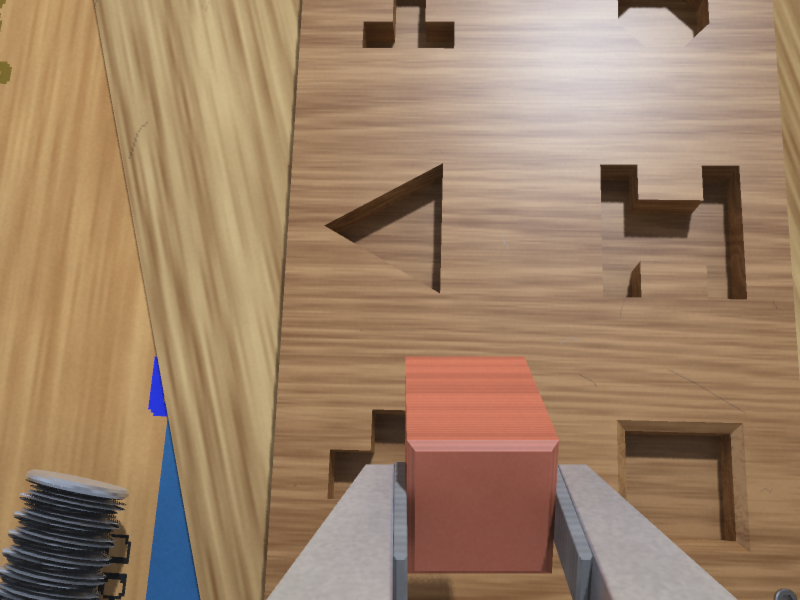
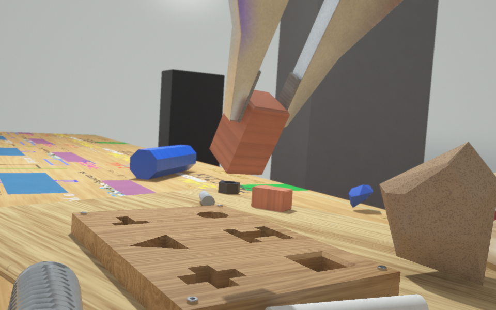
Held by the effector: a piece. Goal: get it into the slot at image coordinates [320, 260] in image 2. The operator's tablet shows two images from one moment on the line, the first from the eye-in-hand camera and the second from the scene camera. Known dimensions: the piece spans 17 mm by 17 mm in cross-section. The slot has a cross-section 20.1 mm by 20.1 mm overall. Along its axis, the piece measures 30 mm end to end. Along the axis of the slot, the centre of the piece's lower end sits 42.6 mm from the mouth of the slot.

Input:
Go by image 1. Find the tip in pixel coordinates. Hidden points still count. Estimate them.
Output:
(463, 408)

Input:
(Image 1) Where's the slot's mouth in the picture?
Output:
(682, 485)

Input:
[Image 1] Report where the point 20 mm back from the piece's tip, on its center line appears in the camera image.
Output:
(474, 471)

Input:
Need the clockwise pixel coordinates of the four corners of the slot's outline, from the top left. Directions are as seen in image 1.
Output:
(626, 429), (733, 432), (739, 542), (629, 538)

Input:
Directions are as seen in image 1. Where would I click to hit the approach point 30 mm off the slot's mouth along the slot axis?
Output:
(733, 481)

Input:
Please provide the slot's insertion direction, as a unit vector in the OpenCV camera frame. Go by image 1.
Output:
[0.05, 0.23, 0.97]

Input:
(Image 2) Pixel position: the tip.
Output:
(234, 163)

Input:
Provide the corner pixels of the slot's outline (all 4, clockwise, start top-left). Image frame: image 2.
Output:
(288, 256), (322, 252), (352, 264), (317, 270)

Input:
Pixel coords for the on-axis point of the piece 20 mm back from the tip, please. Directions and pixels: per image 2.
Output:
(252, 121)

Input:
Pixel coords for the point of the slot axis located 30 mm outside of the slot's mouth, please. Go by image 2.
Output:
(325, 194)

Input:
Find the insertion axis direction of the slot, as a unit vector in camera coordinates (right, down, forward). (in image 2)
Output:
[-0.06, 1.00, 0.08]

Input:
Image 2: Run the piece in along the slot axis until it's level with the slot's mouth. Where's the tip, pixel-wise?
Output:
(228, 265)

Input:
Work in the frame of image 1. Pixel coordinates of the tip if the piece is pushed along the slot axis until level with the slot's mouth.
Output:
(459, 431)

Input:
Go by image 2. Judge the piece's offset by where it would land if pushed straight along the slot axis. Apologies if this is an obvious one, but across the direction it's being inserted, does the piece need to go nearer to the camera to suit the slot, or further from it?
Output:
further

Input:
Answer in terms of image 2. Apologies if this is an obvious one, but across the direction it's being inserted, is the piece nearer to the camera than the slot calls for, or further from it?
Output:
nearer

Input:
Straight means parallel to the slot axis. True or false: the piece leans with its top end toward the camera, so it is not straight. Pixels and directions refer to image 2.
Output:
True

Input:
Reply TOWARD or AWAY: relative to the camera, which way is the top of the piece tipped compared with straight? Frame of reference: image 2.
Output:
TOWARD

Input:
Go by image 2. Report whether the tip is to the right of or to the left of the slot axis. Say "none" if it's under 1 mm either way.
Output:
left

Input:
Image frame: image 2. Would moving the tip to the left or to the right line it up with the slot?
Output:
right

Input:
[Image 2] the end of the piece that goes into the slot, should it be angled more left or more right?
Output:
right

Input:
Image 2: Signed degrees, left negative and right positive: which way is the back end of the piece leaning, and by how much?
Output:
+20°
